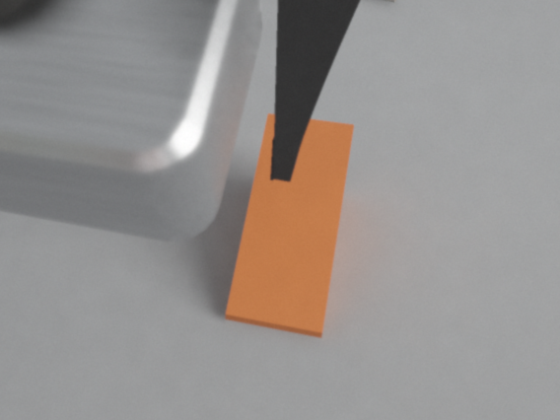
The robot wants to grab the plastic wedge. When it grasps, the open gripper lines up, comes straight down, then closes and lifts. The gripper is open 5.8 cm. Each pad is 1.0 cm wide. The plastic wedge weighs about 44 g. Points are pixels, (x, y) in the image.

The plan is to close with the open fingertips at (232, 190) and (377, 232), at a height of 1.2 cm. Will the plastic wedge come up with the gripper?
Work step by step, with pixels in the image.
Way in: clear.
The fingers overlap it by 1.7 cm from their tips.
Width at the pads: 3.4 cm
Once gripped, the pads press on it about 10° from head-on.
Weight: about 44 g
Center of mass: (296, 209), 0.1 cm horizontally from the middle of where it's gripped
The pads can hold that.
Answer: Yes.
